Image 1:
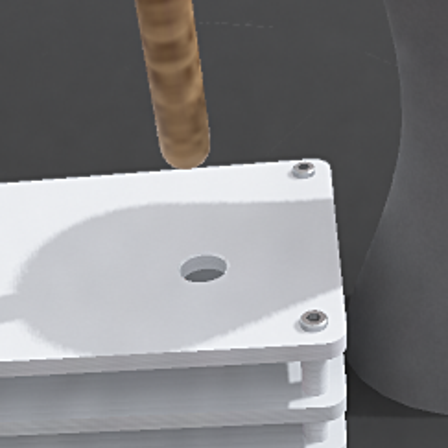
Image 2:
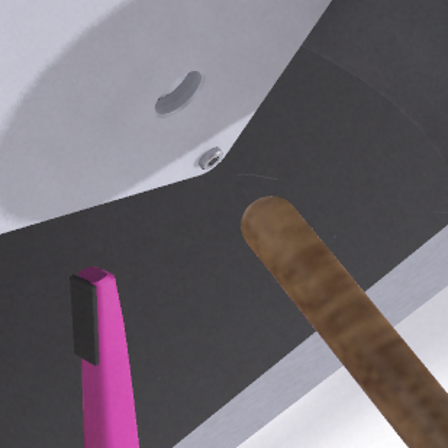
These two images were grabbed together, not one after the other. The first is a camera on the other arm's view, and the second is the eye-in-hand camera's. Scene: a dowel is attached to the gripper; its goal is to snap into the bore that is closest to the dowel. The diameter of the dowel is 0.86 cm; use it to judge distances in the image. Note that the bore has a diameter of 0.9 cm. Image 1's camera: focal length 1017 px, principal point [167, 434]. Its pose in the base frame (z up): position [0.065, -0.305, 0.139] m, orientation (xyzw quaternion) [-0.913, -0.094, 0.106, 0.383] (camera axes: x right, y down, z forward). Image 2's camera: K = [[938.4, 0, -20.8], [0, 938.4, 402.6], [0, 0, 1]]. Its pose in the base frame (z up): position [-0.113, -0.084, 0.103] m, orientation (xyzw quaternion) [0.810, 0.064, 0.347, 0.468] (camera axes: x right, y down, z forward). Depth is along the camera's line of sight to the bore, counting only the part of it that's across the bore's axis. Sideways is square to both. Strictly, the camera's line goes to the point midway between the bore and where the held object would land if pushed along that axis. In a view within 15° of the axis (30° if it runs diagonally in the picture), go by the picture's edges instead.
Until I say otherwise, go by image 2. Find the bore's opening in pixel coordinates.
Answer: [179, 95]

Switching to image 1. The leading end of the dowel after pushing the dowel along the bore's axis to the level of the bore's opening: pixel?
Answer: [201, 273]

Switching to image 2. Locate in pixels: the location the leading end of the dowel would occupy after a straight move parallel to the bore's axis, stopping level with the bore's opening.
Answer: [173, 104]

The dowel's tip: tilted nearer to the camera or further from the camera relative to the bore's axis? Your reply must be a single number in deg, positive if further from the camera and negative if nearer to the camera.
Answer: 2.3

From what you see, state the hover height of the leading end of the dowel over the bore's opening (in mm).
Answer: 22.3

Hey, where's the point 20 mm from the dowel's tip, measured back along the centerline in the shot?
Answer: [332, 302]

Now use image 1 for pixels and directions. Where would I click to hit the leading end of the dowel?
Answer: [188, 166]

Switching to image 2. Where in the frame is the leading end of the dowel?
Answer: [253, 204]

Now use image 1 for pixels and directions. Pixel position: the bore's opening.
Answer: [203, 266]

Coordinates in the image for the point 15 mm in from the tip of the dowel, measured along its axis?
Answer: [175, 82]

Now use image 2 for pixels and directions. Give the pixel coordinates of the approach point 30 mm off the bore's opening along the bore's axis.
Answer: [292, 232]

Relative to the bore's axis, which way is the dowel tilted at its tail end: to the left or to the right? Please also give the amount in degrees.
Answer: 0.2° left

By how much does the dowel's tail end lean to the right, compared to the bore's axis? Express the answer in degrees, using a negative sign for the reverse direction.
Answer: -0.2

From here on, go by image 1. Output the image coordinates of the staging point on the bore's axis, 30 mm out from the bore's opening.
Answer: [185, 118]
